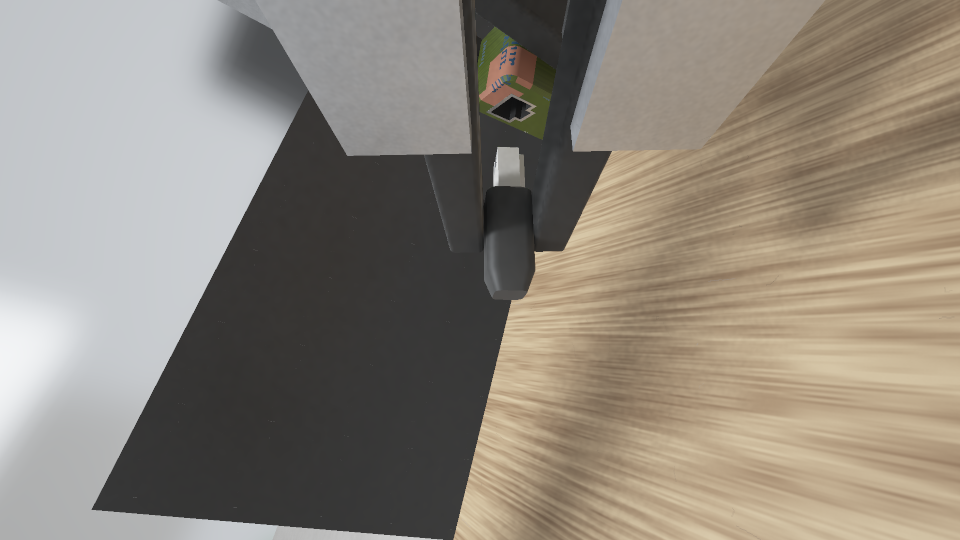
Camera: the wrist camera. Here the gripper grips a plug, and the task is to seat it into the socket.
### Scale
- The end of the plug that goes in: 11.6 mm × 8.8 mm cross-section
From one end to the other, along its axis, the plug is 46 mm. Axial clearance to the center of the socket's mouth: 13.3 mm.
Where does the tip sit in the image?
[505, 157]
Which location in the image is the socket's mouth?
[510, 109]
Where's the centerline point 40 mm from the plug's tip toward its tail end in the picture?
[508, 274]
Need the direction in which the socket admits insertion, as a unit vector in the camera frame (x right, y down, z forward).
[0.15, -0.98, 0.10]
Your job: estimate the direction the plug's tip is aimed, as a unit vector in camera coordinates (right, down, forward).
[0.00, -0.95, 0.32]
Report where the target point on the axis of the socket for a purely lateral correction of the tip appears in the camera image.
[504, 149]
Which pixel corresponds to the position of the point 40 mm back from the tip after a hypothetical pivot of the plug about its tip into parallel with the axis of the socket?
[487, 278]
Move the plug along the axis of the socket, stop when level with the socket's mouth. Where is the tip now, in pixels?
[511, 119]
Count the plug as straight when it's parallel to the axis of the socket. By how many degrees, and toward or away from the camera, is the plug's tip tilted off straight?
13 degrees, away from the camera.
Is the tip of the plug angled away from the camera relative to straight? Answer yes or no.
yes
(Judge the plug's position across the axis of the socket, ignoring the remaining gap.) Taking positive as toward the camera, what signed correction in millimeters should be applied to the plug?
+6.2 mm
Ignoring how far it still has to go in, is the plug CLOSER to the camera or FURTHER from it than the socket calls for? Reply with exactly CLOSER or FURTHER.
FURTHER
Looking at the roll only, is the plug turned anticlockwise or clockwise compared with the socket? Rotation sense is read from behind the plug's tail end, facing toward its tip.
Anticlockwise
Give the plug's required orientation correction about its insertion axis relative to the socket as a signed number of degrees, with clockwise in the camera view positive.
26°
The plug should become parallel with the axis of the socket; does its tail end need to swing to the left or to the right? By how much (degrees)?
Left, 9°
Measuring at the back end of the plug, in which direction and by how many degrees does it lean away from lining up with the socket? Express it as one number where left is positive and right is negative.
-9°
